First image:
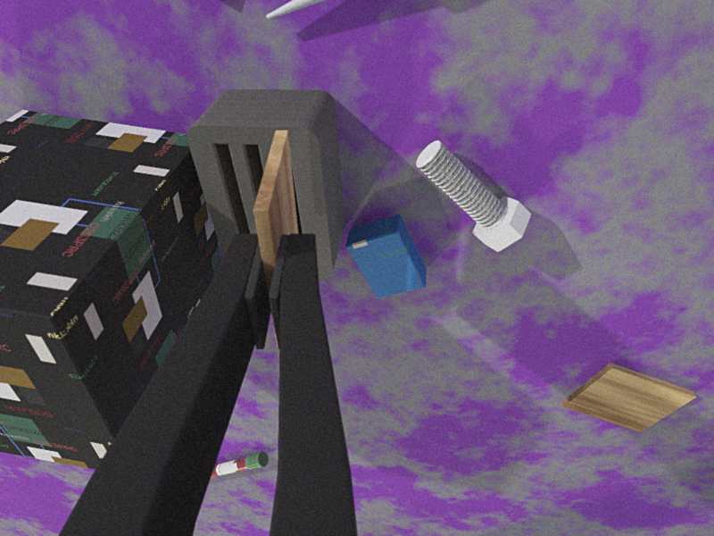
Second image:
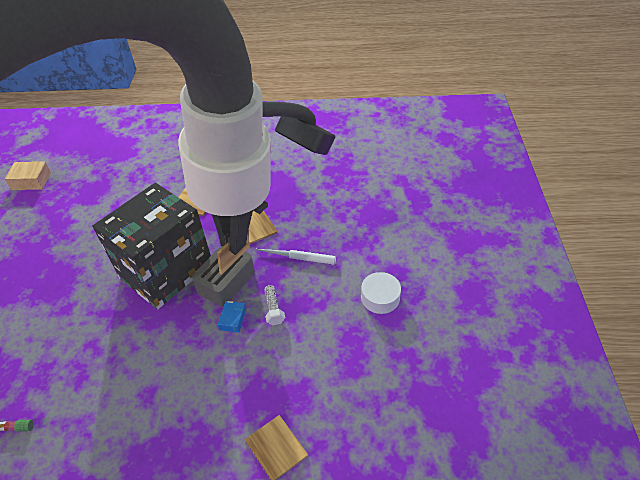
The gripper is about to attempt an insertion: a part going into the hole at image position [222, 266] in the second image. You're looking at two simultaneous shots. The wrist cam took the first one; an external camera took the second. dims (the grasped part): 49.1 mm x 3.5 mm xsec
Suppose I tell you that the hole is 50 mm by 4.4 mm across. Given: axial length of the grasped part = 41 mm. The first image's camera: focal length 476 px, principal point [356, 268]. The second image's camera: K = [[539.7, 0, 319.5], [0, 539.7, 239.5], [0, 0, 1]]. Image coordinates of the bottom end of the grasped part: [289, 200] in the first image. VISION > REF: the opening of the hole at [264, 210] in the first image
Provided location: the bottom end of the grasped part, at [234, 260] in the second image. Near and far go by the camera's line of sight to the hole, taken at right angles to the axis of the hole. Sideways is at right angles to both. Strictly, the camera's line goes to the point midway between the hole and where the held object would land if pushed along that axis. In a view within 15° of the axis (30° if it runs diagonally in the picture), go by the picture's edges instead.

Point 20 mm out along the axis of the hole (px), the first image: [247, 245]
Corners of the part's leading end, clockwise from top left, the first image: [275, 129], [287, 129], [301, 258], [291, 258]
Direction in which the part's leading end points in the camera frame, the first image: [0.00, -0.66, 0.75]
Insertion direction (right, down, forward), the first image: [0.14, -0.66, 0.74]
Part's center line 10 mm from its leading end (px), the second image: [234, 255]
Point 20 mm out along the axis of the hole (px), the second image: [218, 255]
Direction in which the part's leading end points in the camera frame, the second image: [-0.08, 0.60, 0.80]
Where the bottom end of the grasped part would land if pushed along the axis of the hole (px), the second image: [235, 264]
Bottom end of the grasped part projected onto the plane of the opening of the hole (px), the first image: [295, 187]

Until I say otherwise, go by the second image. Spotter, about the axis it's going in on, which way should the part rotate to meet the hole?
Counterclockwise

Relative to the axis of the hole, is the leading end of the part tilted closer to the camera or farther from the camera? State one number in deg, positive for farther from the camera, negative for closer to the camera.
6

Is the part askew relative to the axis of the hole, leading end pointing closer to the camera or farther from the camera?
Farther

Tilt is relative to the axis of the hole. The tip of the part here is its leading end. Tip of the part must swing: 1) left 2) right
2

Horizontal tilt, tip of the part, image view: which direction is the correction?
Right

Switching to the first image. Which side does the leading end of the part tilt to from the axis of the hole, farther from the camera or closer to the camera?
Farther

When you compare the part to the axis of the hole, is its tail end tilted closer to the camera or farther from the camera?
Closer

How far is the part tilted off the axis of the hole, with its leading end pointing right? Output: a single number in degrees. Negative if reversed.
-7

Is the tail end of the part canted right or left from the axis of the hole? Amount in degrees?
Right, 7 deg
